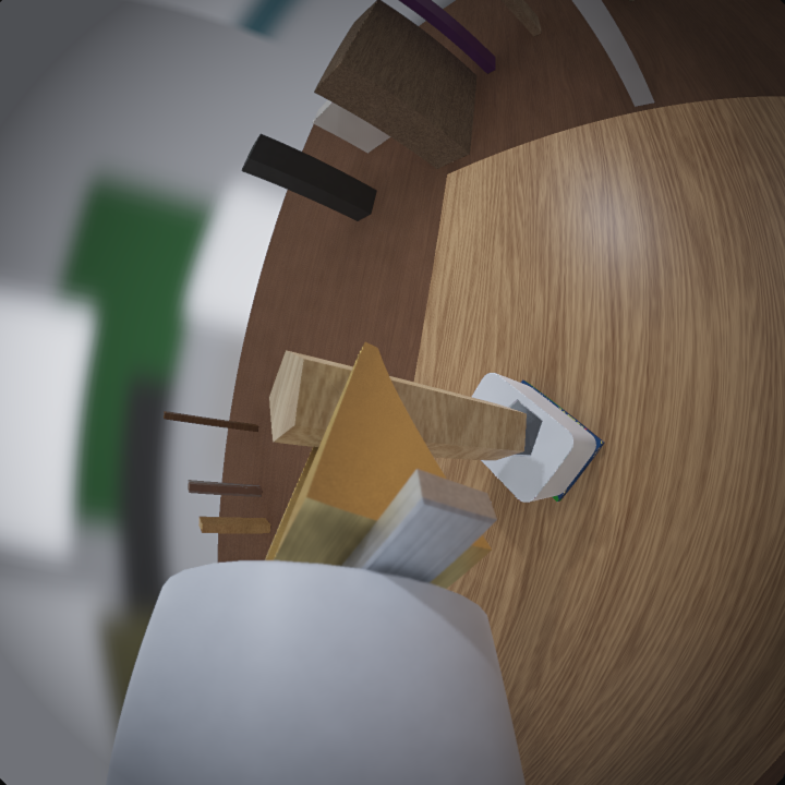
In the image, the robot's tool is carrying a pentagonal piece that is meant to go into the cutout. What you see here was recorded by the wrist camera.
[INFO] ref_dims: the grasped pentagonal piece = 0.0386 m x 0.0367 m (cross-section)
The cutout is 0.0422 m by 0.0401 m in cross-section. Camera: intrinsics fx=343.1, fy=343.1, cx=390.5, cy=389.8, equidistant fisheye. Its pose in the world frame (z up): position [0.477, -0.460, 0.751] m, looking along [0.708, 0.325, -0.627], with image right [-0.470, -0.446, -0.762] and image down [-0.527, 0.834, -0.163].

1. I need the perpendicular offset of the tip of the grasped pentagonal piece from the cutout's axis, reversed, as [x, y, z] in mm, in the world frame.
[6.9, 1.1, 0.0]
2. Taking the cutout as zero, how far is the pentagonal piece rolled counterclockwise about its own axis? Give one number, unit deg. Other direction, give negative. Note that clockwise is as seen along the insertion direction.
18
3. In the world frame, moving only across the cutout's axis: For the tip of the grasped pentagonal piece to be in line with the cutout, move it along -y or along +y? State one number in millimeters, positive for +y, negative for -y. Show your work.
Move down in the image ≈ -2.4 mm, along [-0.49, 0.87, 0.00]
Move farther from the camera ≈ 6.5 mm, along [0.87, 0.49, 0.00]
y: -2.4 × 0.87 + 6.5 × 0.49 = 1.1 mm
Answer: 1.1
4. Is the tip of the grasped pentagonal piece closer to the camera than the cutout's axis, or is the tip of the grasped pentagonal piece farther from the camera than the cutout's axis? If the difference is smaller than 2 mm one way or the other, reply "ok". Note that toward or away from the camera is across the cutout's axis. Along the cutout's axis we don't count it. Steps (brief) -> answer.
Tip at (504, 432), cutout at (515, 430)
Gap along the axis ≈ 26.6 mm
Pushed straight in, it lands at (523, 434)
Its miss has a component of 7.7 px closer to the camera
Scale that way ≈ 1.17 px/mm
Offset = 7.7 / 1.17 = 6.6 mm
Answer: Closer
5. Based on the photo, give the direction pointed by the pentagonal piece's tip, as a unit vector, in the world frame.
[-0.05, -0.02, -1.00]
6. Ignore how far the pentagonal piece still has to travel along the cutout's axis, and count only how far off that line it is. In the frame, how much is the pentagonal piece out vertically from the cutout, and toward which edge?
2.4 mm, toward the bottom edge
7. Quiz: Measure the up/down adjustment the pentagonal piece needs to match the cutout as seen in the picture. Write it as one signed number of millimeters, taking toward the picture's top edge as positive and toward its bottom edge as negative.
+2.4 mm
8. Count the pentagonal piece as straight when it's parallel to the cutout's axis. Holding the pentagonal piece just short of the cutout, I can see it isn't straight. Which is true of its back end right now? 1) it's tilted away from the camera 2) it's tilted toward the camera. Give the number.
1
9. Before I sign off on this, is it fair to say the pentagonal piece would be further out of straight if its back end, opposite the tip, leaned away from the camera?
Yes
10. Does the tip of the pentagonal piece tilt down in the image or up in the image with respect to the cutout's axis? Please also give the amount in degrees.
1° down
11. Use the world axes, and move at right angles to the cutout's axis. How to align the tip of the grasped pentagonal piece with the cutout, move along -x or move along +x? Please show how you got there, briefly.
Move down in the image ≈ -2.4 mm, along [-0.49, 0.87, 0.00]
Move farther from the camera ≈ 6.5 mm, along [0.87, 0.49, 0.00]
x: -2.4 × -0.49 + 6.5 × 0.87 = 6.8 mm
Answer: +x
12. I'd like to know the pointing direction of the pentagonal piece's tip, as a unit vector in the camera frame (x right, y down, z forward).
[0.79, 0.18, 0.58]
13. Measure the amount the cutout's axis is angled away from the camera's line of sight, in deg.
29
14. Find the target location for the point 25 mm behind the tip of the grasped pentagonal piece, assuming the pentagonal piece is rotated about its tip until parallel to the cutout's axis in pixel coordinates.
(483, 429)
